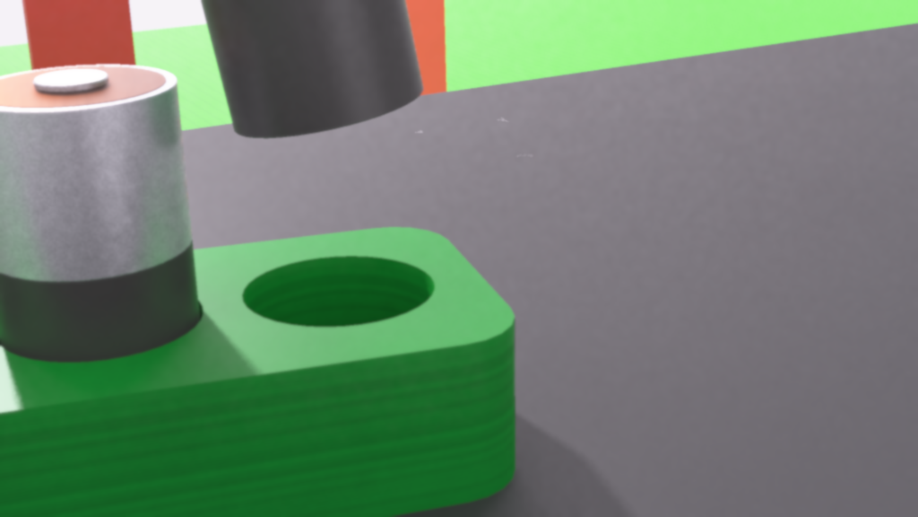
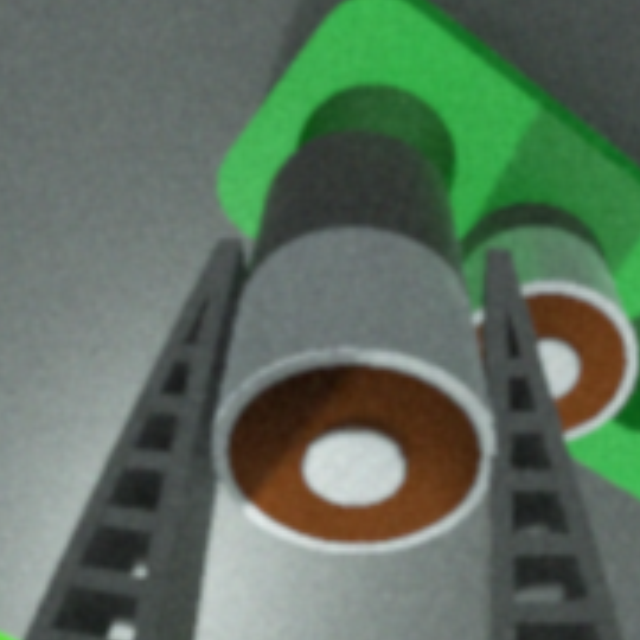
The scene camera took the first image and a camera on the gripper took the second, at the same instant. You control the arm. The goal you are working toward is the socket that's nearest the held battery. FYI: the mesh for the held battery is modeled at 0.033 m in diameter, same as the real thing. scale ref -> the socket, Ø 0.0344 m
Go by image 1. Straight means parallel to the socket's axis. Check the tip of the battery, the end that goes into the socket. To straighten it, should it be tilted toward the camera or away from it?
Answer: Away from it
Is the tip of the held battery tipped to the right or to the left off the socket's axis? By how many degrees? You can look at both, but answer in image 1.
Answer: Right, 10°
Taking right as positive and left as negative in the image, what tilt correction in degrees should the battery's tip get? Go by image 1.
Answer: -10°
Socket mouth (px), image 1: [339, 289]
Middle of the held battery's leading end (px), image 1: [329, 109]
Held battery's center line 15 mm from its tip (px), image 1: [309, 22]
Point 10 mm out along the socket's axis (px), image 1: [336, 236]
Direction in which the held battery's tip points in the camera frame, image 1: [0.19, 0.92, 0.33]
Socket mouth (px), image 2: [375, 163]
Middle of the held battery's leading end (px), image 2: [357, 216]
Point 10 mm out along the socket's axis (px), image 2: [370, 177]
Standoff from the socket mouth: 32.8 mm
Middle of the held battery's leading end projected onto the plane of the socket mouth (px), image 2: [374, 163]
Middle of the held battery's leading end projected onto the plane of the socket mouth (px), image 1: [339, 288]
